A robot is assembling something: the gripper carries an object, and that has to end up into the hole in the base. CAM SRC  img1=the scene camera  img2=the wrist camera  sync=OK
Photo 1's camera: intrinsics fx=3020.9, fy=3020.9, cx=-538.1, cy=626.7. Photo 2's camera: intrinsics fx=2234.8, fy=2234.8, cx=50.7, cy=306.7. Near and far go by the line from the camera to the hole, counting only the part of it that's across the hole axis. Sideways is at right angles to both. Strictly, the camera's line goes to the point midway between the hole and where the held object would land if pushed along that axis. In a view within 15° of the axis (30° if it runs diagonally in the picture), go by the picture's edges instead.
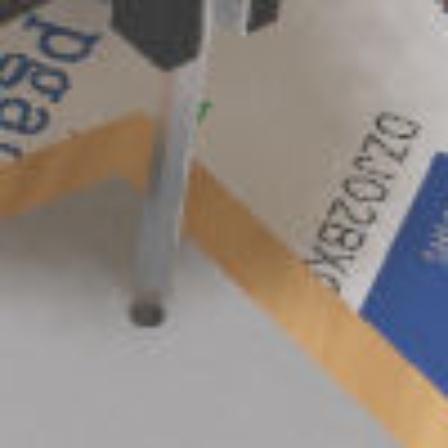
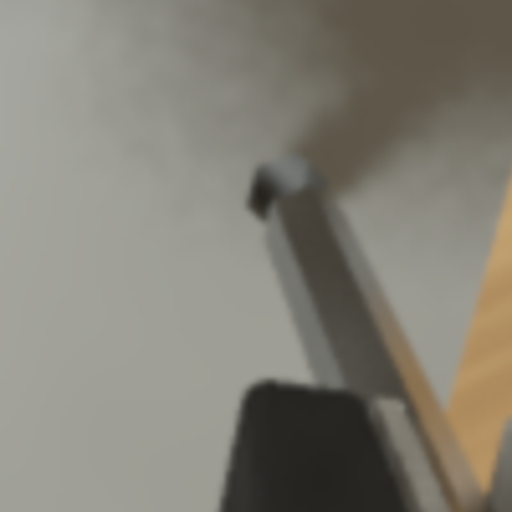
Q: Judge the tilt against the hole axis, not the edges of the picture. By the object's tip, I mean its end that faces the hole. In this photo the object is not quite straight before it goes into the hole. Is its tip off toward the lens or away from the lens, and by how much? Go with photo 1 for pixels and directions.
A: Away from the lens, 2°

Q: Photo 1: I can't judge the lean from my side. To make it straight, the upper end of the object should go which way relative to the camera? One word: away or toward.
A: away

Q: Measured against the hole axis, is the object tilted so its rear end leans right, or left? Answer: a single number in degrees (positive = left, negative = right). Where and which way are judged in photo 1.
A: 3

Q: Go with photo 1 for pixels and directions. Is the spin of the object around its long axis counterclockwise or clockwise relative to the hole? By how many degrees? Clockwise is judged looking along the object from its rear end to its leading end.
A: 2° counterclockwise
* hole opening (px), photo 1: [146, 314]
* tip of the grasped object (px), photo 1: [153, 279]
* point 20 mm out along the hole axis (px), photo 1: [167, 217]
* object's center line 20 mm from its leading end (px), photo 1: [167, 181]
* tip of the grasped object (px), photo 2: [302, 223]
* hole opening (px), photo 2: [287, 193]
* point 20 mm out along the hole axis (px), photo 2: [338, 283]
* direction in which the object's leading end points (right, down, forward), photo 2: [-0.01, -0.32, 0.95]
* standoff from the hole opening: 0.74 cm
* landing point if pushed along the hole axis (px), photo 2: [285, 192]
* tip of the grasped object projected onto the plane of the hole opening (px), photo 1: [145, 314]
